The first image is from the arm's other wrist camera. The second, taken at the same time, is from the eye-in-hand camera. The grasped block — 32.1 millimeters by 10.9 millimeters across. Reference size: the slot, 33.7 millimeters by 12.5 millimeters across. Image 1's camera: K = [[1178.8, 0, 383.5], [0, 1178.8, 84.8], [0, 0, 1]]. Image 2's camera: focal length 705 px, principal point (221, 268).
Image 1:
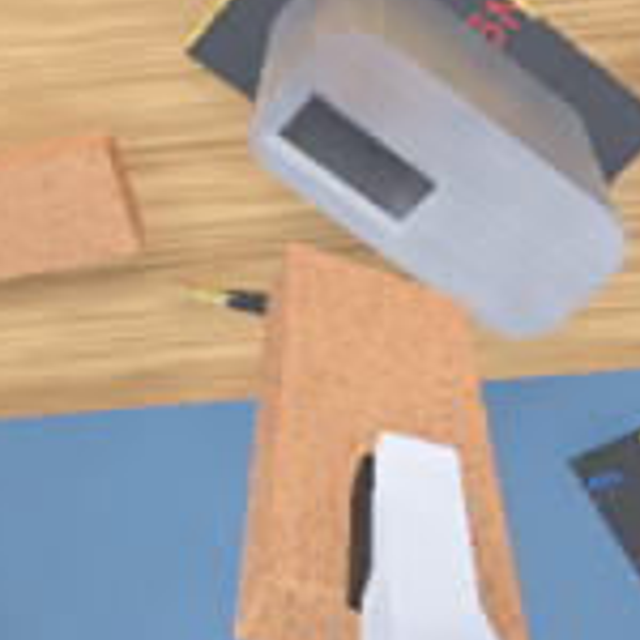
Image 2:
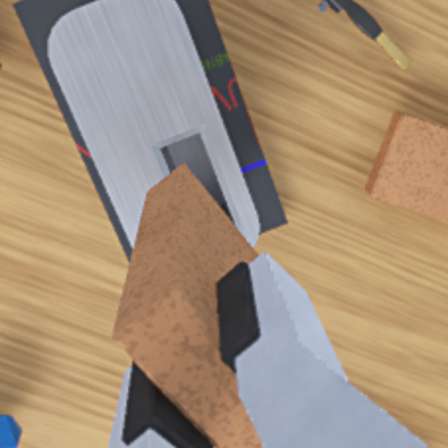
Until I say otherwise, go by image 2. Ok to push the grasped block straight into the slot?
No. Swing the grasped block's rear end 3 deg right, pivoting on its tip. Twist it 17 deg clockwise, as seen from its rear end. Move the grasped block 0.7 mm right and 2.3 mm down in the image. Then guide it straight in.

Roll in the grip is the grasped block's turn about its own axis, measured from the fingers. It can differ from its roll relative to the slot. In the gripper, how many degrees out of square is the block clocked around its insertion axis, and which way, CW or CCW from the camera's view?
6° CW

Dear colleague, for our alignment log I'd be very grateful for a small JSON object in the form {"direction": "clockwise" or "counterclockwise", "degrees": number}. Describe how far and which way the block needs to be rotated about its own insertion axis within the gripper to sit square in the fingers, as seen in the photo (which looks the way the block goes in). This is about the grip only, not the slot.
{"direction": "counterclockwise", "degrees": 6}
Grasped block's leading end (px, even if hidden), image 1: (366, 293)
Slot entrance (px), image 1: (358, 164)
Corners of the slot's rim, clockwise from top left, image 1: (313, 96), (438, 189), (400, 228), (275, 139)
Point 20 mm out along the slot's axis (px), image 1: (357, 213)
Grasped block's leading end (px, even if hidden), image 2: (208, 228)
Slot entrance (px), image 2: (201, 194)
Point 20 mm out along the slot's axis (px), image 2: (205, 211)
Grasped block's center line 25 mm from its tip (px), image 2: (211, 265)
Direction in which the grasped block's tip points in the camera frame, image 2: [-0.04, -0.36, 0.93]
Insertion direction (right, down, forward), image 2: [-0.08, -0.33, 0.94]
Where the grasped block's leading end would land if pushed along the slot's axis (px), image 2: (198, 186)
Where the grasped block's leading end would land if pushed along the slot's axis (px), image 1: (366, 171)

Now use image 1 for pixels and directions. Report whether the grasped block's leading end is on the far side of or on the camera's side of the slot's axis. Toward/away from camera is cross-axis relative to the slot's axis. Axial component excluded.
Far side

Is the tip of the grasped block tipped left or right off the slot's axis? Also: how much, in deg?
2 deg left

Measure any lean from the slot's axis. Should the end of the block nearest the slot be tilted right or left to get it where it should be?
right
